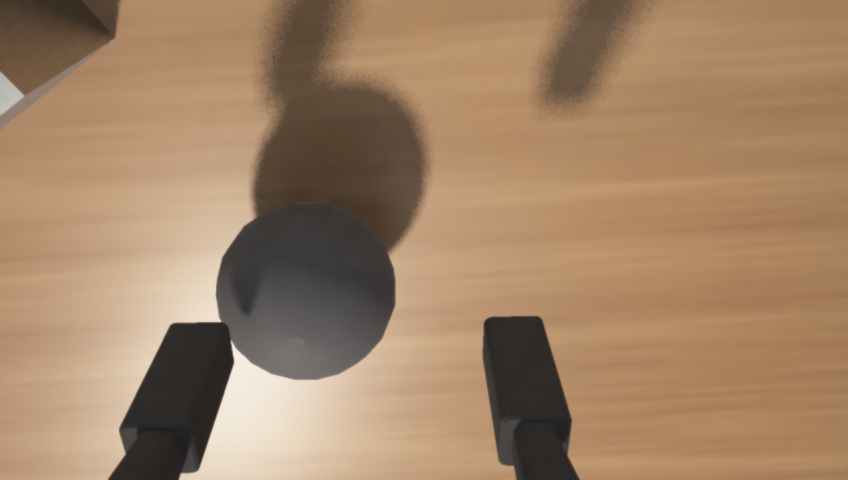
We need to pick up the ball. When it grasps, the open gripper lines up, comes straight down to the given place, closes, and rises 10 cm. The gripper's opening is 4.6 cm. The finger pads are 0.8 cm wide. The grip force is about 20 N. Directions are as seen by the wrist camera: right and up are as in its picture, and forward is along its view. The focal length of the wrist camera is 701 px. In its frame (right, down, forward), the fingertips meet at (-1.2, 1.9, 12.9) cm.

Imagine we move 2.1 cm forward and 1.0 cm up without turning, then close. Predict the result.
A finger hits the ball on the way in.

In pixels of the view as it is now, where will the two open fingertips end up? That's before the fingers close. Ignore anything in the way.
(258, 283) and (474, 279)
